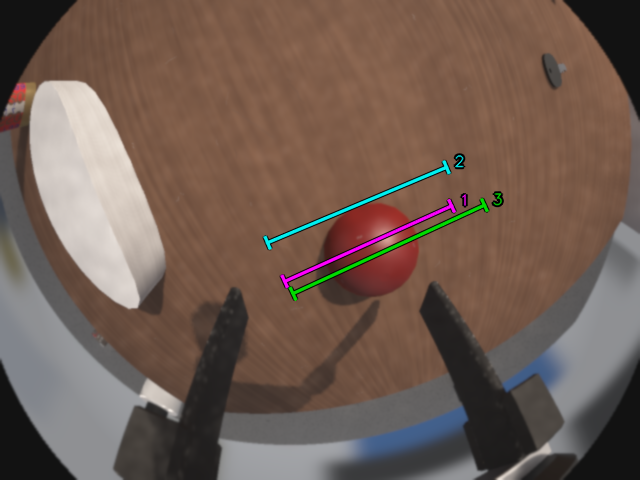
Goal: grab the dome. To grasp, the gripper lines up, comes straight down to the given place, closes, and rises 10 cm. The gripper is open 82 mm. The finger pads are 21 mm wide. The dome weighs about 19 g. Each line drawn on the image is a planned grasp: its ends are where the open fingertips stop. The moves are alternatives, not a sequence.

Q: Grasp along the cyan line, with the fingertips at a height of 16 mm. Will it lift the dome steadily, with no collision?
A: No.

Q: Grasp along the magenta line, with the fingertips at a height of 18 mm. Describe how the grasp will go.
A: It slips out of the fingers as they lift.
